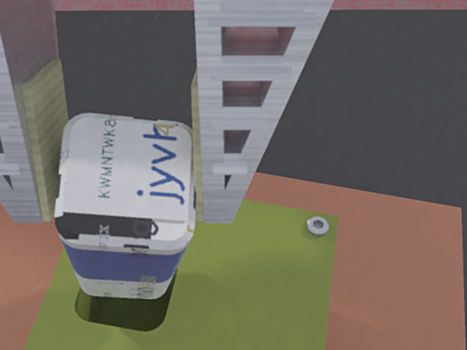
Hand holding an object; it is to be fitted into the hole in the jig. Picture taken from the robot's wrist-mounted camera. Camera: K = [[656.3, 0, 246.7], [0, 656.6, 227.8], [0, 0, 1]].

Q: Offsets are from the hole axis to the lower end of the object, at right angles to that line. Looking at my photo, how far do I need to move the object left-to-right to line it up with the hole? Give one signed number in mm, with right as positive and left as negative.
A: -0.8 mm

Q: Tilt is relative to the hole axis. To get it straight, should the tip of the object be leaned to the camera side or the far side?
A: Lean it 22° to the camera side.

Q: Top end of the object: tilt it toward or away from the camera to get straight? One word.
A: away

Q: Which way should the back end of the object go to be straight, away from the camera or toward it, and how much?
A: Away from the camera, 22 degrees.

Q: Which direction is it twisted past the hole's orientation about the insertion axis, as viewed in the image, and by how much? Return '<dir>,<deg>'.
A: counterclockwise,10

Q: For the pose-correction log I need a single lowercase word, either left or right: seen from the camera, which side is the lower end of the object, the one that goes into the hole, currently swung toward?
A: left

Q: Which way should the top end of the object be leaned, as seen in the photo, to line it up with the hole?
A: Left

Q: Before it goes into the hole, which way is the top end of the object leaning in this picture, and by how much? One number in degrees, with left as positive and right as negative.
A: -2°
